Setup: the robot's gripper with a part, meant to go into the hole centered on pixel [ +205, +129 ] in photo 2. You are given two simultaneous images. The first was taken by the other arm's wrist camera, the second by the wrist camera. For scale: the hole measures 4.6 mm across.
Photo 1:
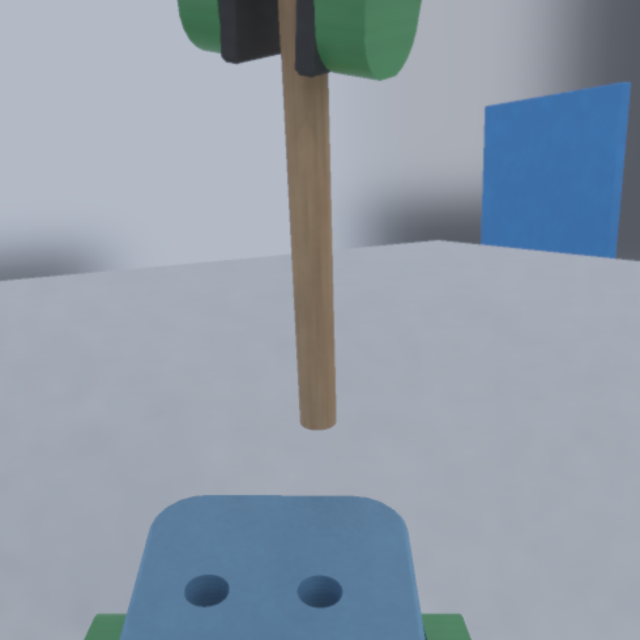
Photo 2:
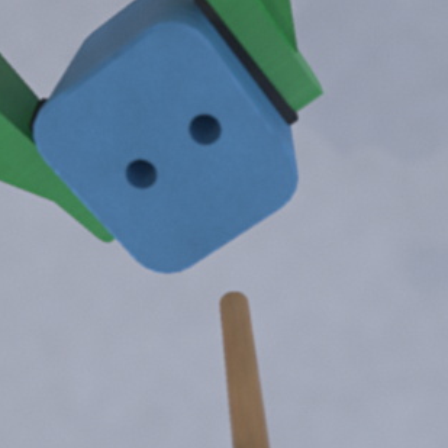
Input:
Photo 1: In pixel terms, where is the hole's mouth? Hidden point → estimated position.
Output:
(206, 590)

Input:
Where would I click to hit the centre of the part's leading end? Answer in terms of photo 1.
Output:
(318, 421)

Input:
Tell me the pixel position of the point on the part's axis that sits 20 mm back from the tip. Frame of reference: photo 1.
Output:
(312, 258)

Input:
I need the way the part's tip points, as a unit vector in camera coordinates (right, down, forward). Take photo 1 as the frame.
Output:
[0.05, 0.85, 0.52]

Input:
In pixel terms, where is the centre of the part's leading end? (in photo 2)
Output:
(233, 303)

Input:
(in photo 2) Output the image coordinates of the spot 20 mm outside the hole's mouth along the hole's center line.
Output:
(199, 186)

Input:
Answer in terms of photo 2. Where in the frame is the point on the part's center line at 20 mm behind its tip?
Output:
(243, 384)

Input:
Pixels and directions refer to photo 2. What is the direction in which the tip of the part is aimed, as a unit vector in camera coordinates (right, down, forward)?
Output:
[-0.13, -0.55, 0.82]

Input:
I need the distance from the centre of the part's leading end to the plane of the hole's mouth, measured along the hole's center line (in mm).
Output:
6

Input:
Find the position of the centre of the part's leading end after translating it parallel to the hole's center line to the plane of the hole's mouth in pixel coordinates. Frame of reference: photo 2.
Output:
(234, 283)

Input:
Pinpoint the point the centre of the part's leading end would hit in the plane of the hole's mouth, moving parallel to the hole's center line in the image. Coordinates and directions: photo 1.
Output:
(317, 463)

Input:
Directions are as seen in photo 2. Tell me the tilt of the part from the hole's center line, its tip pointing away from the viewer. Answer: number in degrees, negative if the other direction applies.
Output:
-1.0

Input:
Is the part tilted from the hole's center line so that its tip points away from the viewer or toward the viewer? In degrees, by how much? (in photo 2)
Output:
1.0 degrees toward

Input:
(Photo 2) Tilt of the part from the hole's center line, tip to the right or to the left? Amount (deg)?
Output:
4.2 degrees left

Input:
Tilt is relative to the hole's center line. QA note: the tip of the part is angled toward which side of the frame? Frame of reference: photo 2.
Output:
Left

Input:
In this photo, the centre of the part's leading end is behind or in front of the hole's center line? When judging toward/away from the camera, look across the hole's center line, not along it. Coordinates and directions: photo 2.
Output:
behind

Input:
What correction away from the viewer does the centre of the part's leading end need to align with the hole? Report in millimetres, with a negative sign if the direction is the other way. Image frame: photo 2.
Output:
-25

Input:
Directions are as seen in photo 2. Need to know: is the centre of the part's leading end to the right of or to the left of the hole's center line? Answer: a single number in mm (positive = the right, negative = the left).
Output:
5

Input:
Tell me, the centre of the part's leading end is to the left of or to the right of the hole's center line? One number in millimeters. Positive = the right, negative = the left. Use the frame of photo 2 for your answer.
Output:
5

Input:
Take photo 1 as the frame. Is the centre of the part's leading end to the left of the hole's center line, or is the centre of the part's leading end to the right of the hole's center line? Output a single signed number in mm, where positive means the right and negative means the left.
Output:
13

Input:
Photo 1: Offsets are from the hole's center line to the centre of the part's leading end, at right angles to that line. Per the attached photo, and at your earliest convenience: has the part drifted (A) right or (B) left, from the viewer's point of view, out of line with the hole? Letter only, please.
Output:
A

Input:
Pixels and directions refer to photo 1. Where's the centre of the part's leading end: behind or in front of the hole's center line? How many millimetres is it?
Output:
22 mm behind

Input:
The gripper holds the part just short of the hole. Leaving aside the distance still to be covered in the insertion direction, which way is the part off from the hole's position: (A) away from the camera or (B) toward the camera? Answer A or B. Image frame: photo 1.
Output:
A
